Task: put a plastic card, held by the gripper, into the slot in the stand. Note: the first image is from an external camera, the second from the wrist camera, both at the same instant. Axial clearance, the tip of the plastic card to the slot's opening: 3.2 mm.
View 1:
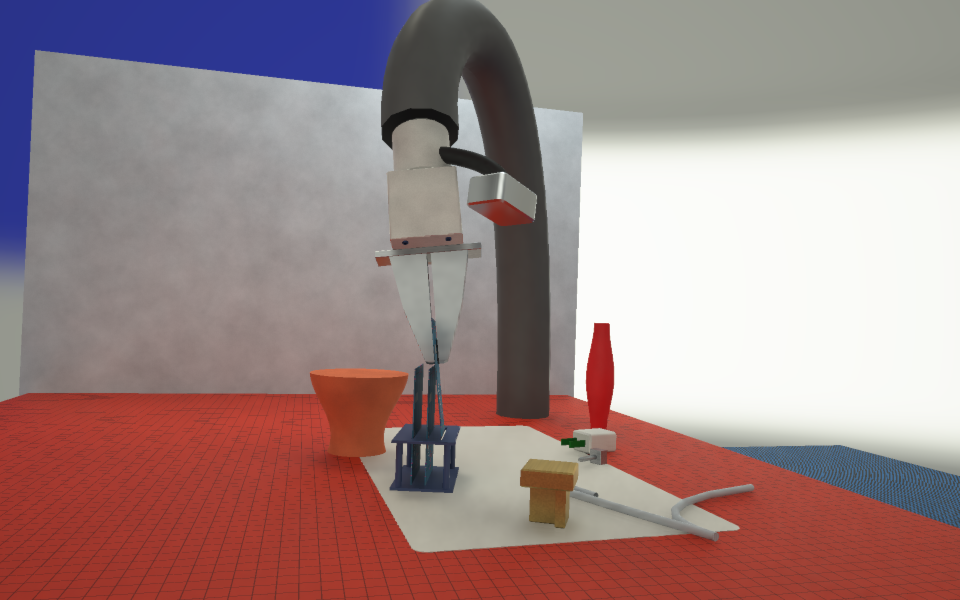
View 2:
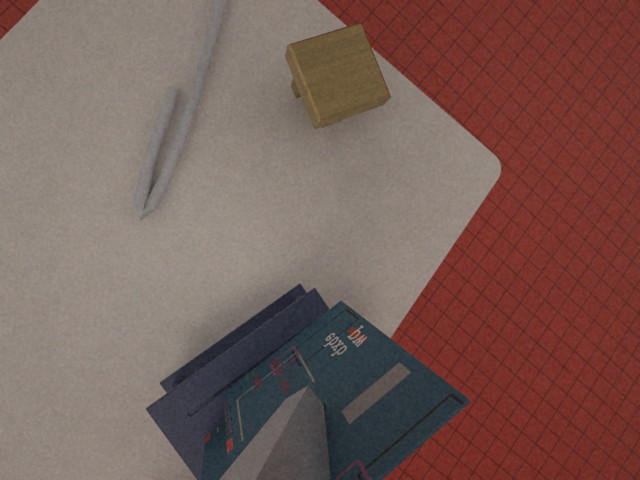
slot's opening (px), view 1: (443, 433)
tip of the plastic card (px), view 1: (442, 432)
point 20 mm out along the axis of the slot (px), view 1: (444, 407)
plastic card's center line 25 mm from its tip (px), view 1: (440, 399)
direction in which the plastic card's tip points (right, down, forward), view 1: [0.09, 0.99, -0.07]
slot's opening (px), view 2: (252, 368)
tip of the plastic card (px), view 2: (284, 346)
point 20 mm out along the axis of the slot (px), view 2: (256, 382)
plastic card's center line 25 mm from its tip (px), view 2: (296, 371)
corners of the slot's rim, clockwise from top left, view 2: (189, 412), (309, 323), (312, 327), (191, 416)
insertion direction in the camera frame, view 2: [-0.21, 0.05, 0.98]
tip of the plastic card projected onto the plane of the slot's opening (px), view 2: (283, 344)
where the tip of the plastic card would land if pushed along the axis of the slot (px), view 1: (442, 436)
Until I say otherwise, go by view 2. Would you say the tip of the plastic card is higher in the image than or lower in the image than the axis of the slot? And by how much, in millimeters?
8.2 mm higher
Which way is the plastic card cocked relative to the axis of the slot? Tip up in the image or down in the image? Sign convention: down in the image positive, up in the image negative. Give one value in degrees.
-7.7
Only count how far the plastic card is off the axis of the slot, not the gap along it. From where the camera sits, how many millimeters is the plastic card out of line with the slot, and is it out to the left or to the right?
11.3 mm, to the right
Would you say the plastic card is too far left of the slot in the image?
No
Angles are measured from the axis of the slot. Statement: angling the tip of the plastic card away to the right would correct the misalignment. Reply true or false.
true
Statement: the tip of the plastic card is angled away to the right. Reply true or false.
false
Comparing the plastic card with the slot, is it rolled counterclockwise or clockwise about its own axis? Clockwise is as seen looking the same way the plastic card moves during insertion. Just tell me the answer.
counterclockwise
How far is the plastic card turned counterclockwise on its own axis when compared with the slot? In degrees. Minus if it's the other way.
3.0
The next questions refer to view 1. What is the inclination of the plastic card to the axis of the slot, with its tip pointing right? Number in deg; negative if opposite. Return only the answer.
7.0
